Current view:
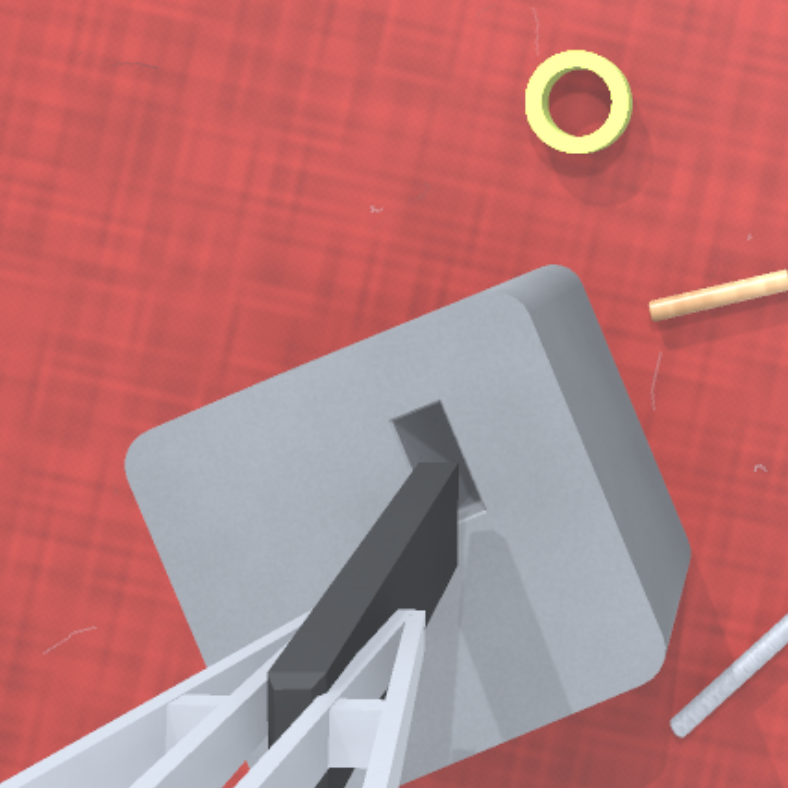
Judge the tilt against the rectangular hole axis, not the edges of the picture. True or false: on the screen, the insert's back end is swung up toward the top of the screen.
False

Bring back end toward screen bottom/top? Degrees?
Toward screen top, 6°

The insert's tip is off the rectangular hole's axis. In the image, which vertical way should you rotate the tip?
Down

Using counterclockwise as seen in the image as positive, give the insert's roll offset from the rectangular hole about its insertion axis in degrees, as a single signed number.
-24

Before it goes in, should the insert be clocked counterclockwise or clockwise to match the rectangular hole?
counterclockwise

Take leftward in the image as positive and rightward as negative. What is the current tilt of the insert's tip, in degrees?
4°

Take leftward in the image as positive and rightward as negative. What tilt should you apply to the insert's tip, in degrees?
-4°

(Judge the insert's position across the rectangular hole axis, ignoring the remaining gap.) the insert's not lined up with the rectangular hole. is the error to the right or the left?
to the right

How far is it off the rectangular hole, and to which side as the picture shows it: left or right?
2 mm to the right

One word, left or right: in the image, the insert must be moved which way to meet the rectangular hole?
left

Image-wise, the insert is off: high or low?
Low

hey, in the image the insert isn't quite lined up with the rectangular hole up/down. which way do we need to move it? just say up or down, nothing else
up
